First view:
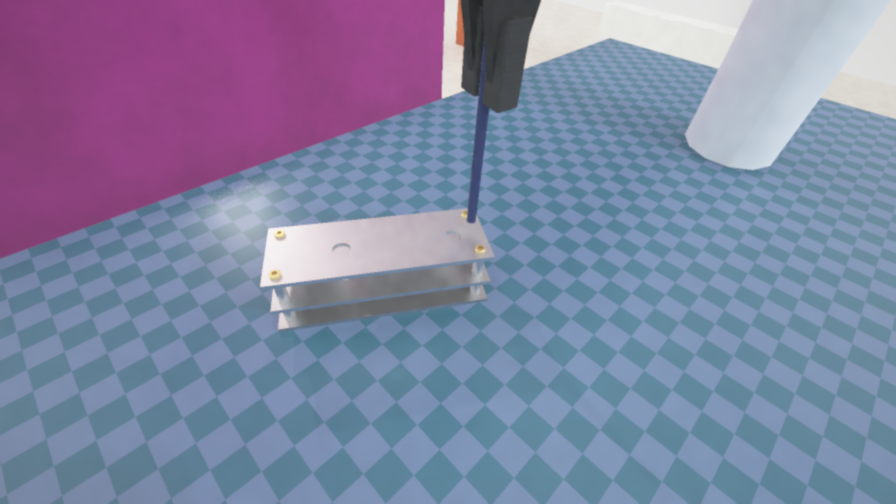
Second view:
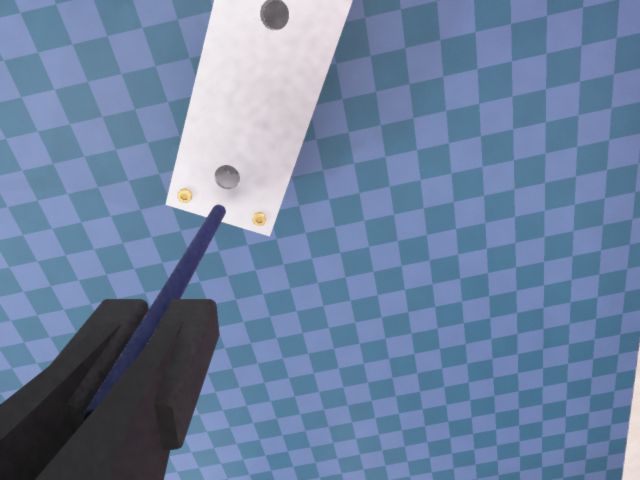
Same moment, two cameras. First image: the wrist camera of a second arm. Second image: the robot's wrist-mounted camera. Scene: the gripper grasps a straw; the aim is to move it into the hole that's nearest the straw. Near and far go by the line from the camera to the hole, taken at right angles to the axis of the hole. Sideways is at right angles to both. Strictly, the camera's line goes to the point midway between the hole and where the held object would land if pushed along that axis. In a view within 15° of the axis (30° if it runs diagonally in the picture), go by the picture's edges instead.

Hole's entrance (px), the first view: (451, 236)
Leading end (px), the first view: (471, 220)
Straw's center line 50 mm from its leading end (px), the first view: (481, 124)
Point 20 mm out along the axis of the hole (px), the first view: (454, 202)
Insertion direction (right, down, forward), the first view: [-0.04, 0.72, 0.69]
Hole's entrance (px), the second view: (227, 177)
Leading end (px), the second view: (219, 211)
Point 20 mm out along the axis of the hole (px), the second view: (217, 198)
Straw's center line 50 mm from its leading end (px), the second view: (175, 286)
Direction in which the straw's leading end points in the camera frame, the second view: [0.00, -0.40, 0.92]
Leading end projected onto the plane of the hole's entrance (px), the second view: (222, 202)
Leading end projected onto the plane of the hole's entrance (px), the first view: (469, 232)
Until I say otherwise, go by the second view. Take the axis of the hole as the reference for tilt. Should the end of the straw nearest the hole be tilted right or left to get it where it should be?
left
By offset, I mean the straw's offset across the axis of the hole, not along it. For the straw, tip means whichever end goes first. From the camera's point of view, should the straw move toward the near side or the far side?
Toward the near side.
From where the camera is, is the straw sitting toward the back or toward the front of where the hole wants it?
back
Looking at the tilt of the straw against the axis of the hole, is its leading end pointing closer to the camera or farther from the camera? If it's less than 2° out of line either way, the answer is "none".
none
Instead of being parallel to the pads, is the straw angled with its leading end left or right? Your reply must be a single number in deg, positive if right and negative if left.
0
